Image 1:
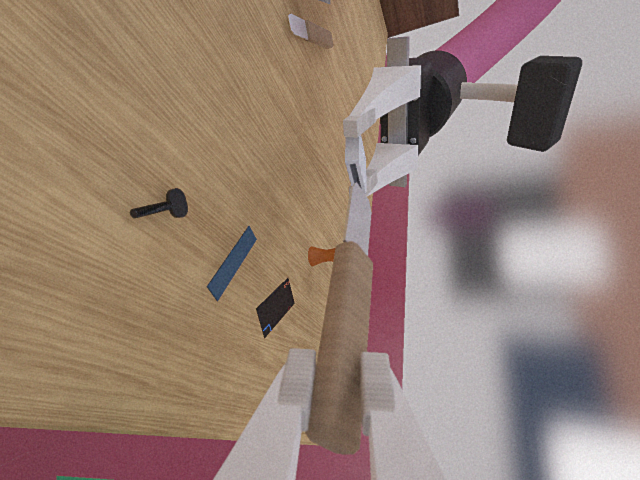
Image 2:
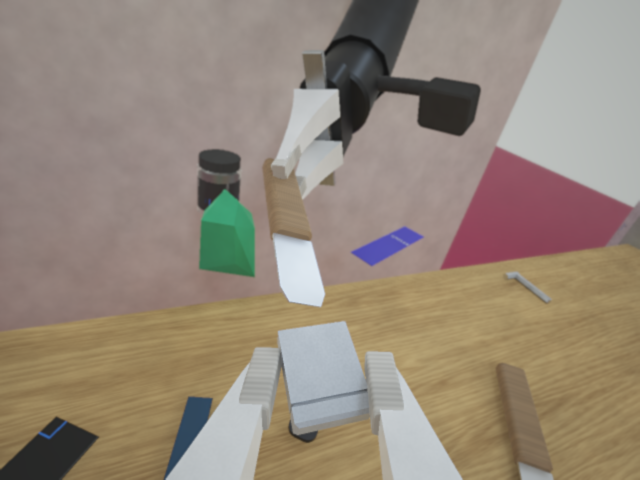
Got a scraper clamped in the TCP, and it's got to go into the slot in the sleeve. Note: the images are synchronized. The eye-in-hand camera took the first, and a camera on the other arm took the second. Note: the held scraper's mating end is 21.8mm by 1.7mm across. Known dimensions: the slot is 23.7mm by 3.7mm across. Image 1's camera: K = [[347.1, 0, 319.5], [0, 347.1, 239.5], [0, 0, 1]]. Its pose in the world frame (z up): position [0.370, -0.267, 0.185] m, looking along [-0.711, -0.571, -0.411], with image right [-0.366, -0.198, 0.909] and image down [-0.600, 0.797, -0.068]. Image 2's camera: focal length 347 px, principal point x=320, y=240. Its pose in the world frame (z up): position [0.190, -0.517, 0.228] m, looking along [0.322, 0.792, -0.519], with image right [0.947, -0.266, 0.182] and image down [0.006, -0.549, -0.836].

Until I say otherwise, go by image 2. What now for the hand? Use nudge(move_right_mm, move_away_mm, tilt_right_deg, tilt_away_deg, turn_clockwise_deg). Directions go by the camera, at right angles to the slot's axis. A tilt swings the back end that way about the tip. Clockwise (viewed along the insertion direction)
nudge(-0.3, 3.6, -3, -5, 19)

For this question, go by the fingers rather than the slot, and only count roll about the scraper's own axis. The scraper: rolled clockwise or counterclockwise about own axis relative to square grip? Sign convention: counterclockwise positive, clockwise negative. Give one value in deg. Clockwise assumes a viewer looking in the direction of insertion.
+32

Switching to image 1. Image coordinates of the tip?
x=362, y=191

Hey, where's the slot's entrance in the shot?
x=356, y=178

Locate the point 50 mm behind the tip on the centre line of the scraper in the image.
x=354, y=257

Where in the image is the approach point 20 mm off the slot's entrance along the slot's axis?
x=356, y=202

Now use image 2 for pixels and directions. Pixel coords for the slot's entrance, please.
x=311, y=331

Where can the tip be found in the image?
x=305, y=304

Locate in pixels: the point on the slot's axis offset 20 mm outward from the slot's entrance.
x=301, y=294

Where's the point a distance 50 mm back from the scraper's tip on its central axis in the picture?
x=291, y=235

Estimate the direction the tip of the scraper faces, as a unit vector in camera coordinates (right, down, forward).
[0.18, 0.61, -0.77]

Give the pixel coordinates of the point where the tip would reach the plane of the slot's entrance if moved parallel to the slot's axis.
x=310, y=326

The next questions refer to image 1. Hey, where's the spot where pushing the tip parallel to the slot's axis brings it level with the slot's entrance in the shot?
x=362, y=178
